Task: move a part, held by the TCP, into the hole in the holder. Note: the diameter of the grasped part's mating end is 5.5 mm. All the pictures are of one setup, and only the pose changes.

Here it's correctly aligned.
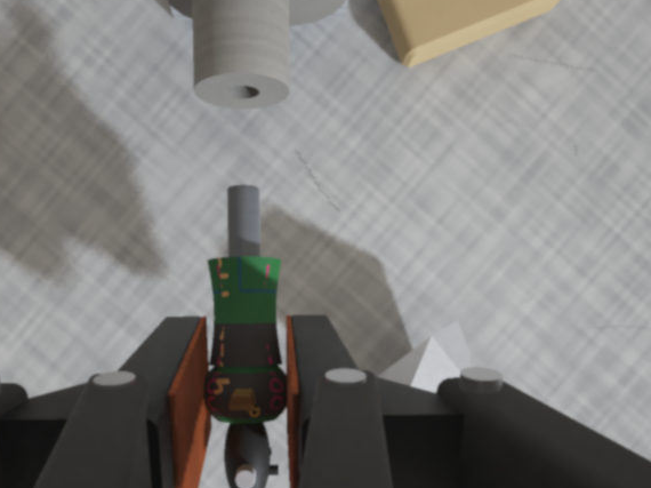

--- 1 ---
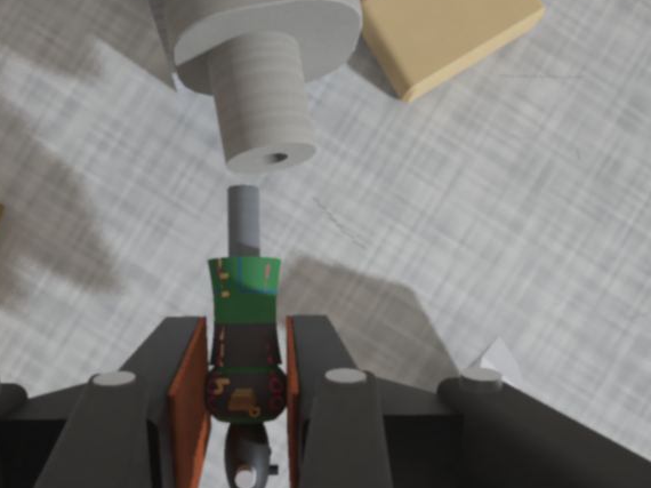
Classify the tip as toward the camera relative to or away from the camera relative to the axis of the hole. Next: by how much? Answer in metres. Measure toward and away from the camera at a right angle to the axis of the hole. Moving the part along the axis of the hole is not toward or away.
Toward, 0.004 m
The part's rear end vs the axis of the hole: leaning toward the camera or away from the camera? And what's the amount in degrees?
Away, 1°
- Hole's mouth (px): (271, 159)
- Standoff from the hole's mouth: 0.005 m

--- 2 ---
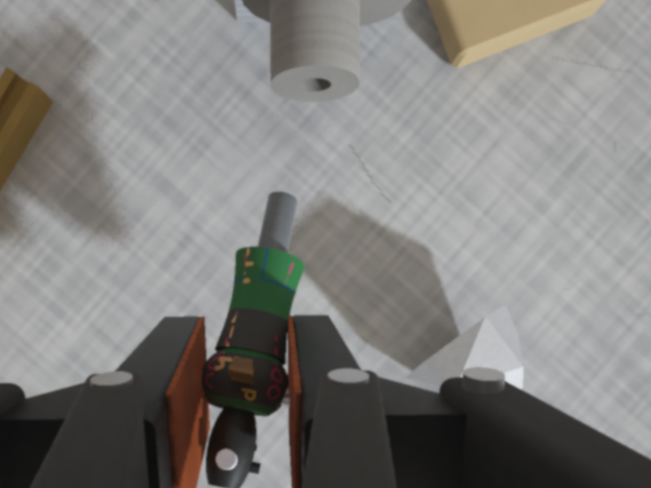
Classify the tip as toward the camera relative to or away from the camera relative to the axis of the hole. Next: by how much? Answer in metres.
0.000 m
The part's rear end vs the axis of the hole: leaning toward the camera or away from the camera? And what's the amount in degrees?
Toward, 13°
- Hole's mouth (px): (314, 85)
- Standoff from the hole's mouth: 0.020 m

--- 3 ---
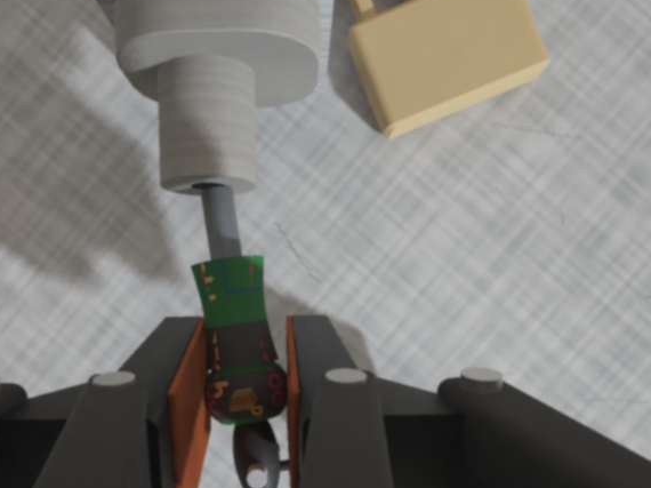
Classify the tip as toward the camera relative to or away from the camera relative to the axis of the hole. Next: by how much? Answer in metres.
Away, 0.001 m
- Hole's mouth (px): (208, 186)
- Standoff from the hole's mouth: 0.001 m

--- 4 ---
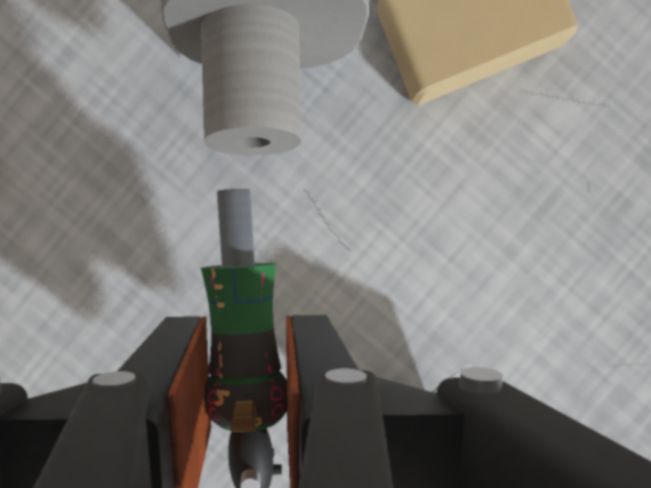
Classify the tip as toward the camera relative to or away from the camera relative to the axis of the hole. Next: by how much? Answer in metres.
Toward, 0.002 m
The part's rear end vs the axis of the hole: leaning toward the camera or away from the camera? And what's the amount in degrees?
Away, 8°
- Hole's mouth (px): (252, 142)
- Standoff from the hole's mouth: 0.008 m
